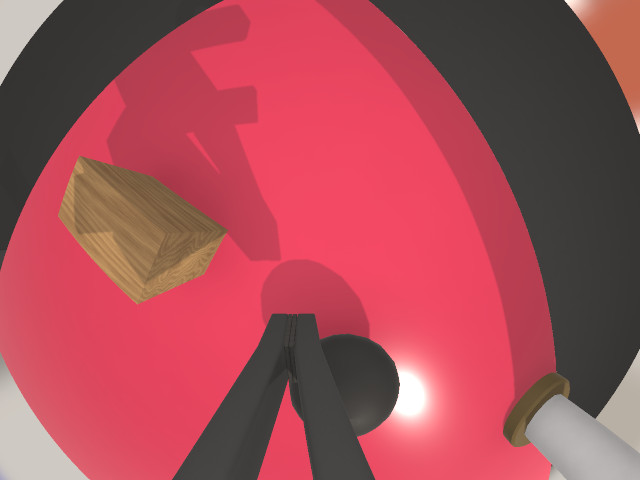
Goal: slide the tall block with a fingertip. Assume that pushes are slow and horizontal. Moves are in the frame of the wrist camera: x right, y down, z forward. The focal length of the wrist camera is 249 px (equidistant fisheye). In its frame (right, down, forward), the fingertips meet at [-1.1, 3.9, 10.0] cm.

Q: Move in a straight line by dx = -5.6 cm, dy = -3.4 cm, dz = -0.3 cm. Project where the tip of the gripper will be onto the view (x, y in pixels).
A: [169, 250]

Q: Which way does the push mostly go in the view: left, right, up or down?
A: left

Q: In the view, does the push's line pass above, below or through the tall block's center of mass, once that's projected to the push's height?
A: Through it

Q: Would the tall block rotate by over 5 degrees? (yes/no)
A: no

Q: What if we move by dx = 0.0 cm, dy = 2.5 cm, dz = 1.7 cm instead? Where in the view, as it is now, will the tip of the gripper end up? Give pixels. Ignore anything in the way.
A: [299, 364]

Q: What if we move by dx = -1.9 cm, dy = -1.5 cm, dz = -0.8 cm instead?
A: [243, 301]

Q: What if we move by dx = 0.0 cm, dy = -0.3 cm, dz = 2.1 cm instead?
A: [298, 311]

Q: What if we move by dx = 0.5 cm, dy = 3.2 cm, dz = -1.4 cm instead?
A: [305, 412]

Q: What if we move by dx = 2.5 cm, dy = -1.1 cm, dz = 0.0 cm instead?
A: [352, 307]

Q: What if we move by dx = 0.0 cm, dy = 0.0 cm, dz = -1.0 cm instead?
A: [291, 341]
